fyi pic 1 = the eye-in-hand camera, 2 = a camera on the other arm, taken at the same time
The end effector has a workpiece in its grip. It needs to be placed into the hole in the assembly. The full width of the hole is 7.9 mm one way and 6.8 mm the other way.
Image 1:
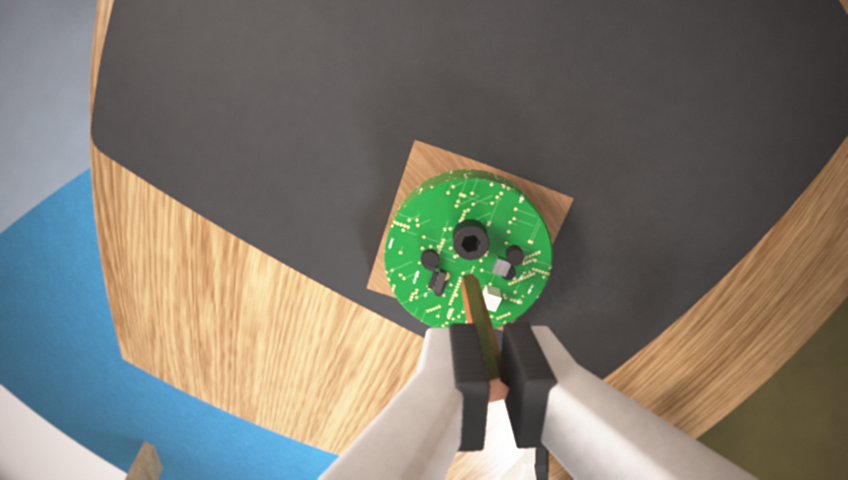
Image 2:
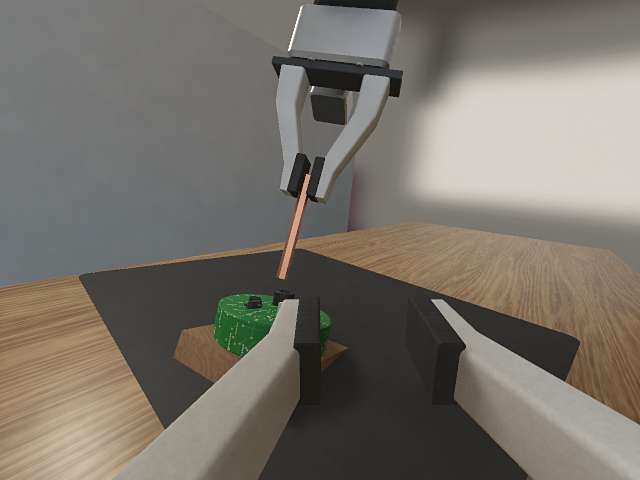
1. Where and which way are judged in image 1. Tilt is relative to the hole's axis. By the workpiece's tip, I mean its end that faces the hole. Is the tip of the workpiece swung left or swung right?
It's swung left.
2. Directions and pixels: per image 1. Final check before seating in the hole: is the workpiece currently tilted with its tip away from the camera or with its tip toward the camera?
It is tilted with its tip 7° away from the camera.
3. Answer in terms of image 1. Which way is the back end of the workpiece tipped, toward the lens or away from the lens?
Toward the lens
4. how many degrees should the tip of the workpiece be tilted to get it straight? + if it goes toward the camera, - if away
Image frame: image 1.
+7°
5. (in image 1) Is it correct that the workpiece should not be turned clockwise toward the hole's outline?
No
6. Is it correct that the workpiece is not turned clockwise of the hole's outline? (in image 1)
Yes
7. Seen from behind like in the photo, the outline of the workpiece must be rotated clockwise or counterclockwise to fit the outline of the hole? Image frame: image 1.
clockwise
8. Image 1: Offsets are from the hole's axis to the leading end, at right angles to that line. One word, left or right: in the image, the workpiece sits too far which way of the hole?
left
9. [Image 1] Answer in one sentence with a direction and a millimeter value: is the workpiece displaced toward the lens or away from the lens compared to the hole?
It is displaced 11.2 mm away from the lens.
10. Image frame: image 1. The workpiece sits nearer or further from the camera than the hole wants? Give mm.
Further, 11.2 mm.
